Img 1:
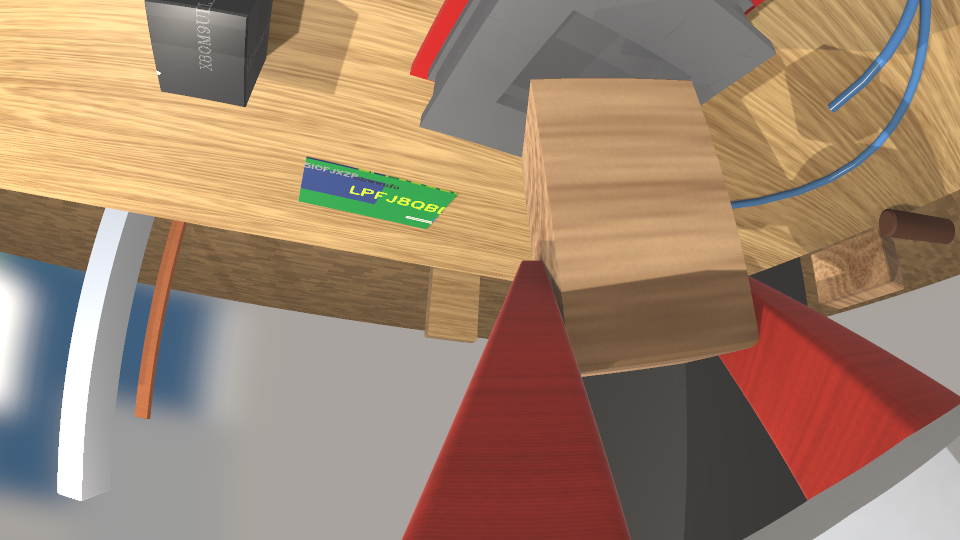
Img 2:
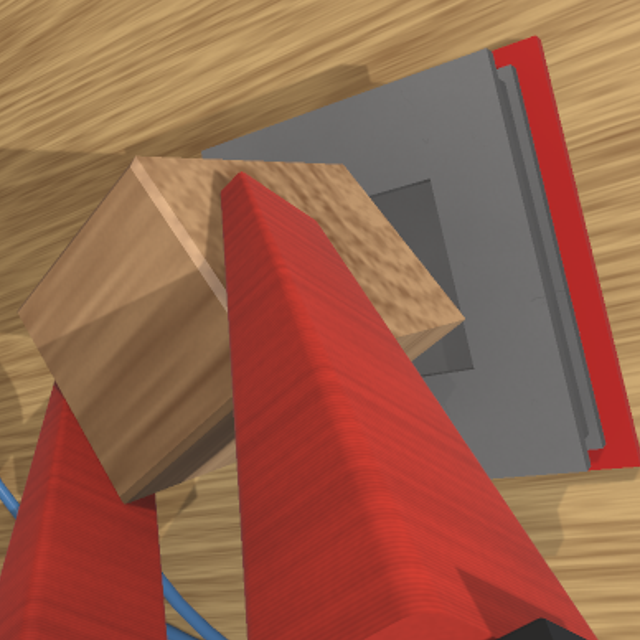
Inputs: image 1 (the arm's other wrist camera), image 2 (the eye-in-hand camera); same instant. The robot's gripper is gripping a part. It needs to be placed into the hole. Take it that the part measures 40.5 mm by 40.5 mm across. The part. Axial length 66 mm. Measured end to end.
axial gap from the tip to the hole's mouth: 0.013 m

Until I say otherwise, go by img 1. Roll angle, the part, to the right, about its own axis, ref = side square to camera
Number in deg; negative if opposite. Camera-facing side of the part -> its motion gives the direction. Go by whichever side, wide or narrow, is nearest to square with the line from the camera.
19
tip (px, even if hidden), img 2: (336, 299)
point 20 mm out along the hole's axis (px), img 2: (324, 299)

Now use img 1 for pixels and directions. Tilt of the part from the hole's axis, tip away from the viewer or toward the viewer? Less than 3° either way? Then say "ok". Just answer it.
toward

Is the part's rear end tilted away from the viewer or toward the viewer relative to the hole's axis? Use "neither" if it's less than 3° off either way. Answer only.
away
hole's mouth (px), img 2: (359, 293)

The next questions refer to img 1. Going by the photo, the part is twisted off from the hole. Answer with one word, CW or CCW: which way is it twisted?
CCW

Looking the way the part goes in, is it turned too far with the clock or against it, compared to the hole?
Against it
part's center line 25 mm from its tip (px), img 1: (615, 203)
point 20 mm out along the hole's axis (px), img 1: (598, 142)
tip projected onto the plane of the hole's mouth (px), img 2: (359, 295)
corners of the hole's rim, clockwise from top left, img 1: (573, 10), (692, 77), (604, 144), (495, 102)
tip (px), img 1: (598, 121)
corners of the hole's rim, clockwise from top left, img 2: (260, 226), (430, 178), (474, 369), (297, 395)
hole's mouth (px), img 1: (592, 87)

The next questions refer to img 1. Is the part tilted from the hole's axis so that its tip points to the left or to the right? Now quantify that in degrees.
6° left

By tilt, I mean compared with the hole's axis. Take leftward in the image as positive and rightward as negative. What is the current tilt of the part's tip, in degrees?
6°
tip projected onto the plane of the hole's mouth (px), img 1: (594, 86)
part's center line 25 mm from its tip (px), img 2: (270, 310)
